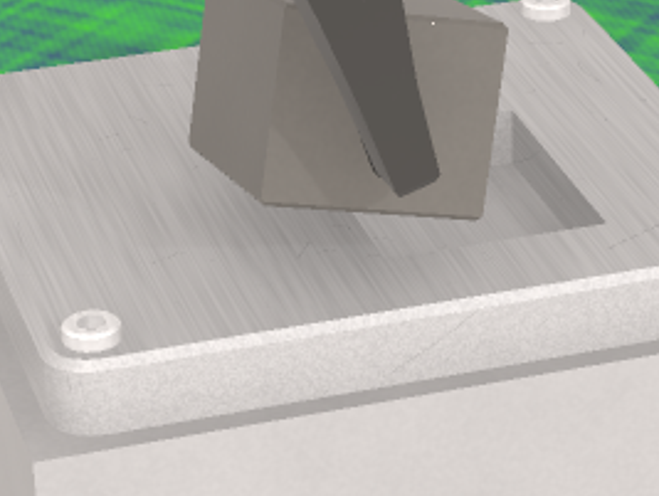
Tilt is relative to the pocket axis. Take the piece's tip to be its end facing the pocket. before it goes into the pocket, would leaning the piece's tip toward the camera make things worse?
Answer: yes
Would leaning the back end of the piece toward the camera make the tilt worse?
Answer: No
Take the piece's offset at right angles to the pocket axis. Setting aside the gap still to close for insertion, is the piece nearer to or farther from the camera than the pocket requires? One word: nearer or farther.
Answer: nearer
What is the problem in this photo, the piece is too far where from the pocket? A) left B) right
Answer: A
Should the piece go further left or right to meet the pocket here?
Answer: right
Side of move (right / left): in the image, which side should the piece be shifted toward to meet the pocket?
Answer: Right
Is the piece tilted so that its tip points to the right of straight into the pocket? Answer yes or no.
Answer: no
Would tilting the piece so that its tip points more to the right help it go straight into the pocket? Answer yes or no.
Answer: yes
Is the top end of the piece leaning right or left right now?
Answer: Right
